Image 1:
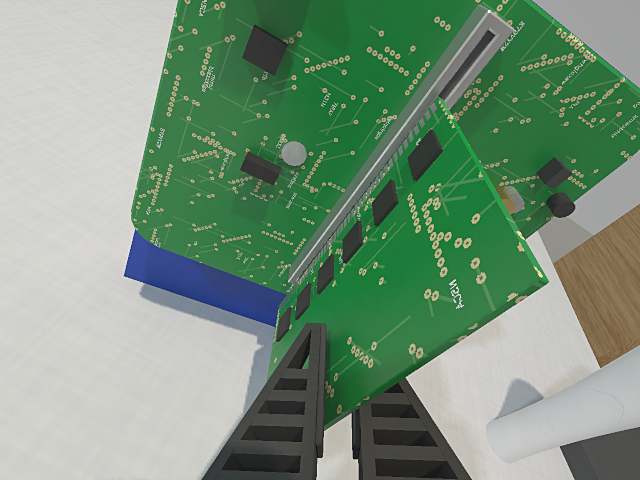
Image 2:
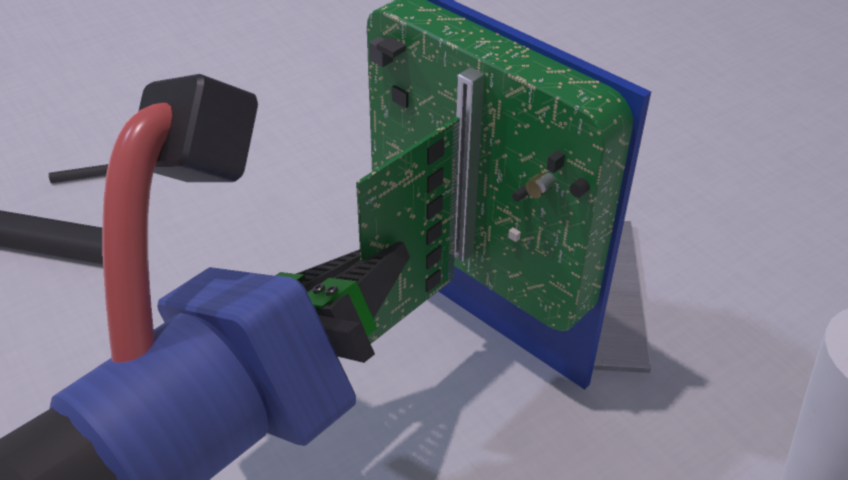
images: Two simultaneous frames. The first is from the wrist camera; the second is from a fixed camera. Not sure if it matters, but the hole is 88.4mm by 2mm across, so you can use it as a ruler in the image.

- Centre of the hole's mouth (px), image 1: (370, 191)
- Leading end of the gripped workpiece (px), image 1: (340, 228)
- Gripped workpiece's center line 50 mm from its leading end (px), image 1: (340, 394)
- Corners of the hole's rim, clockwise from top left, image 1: (482, 39), (489, 44), (304, 280), (299, 278)
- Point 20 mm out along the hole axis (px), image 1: (375, 239)
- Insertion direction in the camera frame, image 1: [0.04, -0.67, 0.74]
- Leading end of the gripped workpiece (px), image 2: (455, 203)
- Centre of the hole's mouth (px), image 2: (460, 175)
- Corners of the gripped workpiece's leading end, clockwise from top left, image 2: (457, 120), (460, 122), (453, 275), (451, 273)
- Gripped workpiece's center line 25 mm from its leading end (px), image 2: (414, 233)
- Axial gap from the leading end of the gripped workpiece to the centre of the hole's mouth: 1.3 mm
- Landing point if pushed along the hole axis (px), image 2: (457, 202)
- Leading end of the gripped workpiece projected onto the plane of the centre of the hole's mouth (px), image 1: (340, 225)
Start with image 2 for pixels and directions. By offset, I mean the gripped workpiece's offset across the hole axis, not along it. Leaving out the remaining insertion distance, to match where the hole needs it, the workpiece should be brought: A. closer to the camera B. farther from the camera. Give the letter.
A
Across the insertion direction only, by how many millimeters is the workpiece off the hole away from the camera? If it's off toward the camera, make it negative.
+12.1 mm
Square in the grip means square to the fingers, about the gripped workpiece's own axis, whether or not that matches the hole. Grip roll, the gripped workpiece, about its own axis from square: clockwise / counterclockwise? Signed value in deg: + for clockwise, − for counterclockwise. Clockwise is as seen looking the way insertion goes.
+30
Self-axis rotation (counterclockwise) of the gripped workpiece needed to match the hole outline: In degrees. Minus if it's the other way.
0
